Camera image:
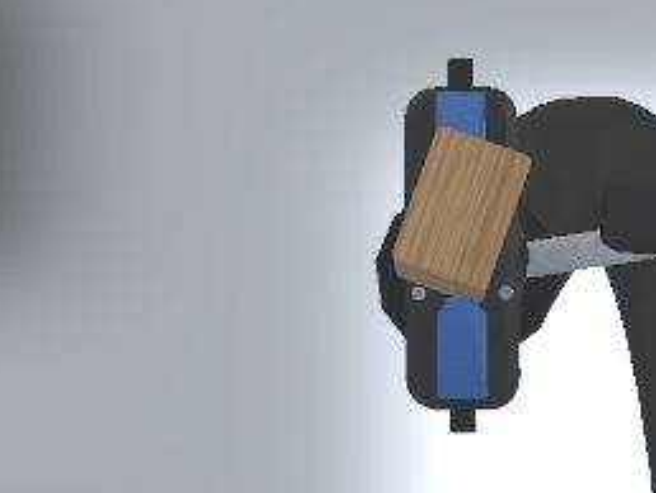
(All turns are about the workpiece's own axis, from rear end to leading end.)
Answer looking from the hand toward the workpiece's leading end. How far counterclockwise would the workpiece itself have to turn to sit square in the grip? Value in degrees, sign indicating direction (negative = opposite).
-20
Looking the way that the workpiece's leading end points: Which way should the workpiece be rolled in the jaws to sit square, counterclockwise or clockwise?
clockwise
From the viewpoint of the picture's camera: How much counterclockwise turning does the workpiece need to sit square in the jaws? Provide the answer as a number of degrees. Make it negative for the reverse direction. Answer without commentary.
20
